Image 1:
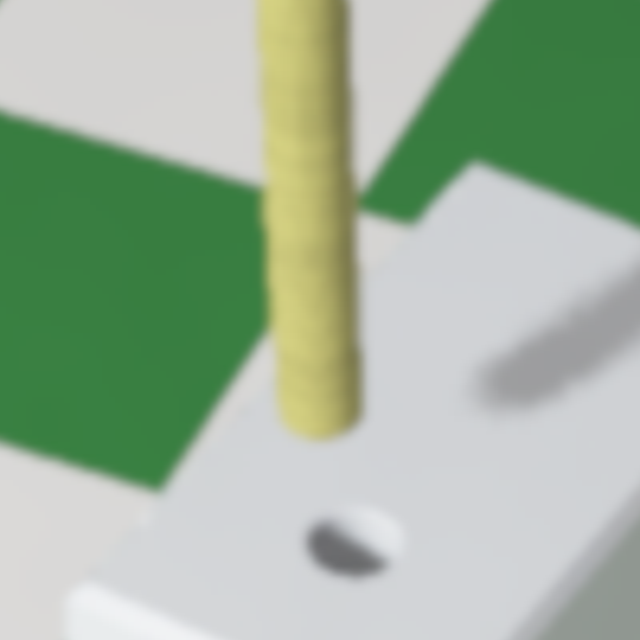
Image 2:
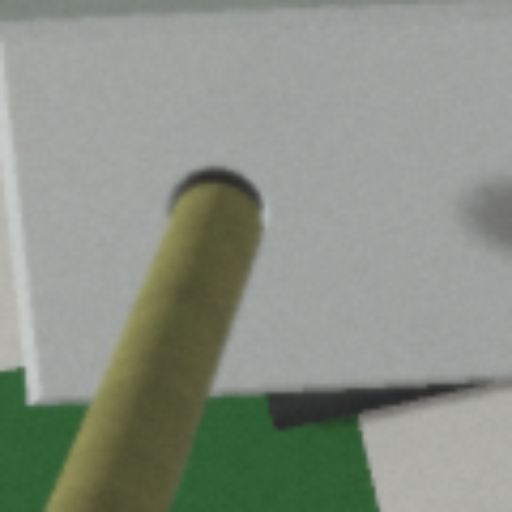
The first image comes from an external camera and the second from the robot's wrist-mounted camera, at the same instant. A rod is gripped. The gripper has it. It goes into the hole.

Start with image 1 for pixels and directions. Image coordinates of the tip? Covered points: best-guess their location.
(321, 416)
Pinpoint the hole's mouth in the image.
(353, 543)
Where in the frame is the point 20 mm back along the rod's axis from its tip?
(312, 222)
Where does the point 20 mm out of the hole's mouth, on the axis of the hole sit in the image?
(363, 343)
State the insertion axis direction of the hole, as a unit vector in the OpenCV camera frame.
[0.00, 0.67, 0.74]
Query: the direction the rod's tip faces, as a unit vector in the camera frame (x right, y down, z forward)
[0.07, 0.62, 0.78]
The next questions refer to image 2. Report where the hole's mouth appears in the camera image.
(218, 212)
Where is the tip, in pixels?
(219, 221)
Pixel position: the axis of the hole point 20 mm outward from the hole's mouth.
(200, 331)
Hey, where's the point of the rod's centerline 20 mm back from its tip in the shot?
(172, 344)
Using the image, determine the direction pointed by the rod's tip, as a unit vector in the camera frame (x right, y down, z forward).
[0.02, -0.36, 0.93]
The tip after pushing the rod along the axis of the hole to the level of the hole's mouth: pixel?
(227, 165)
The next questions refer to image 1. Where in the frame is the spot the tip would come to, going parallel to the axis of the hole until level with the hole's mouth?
(317, 516)
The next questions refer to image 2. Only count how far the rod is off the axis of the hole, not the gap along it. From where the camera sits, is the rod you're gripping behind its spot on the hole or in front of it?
In front
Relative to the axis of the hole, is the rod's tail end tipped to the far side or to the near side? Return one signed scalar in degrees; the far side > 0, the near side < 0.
0
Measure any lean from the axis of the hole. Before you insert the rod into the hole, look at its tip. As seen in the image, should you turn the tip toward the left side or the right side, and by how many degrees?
The left side, 5 degrees
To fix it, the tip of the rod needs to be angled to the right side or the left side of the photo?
It needs to be angled to the left side.
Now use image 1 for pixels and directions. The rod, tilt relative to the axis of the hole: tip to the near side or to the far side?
far side
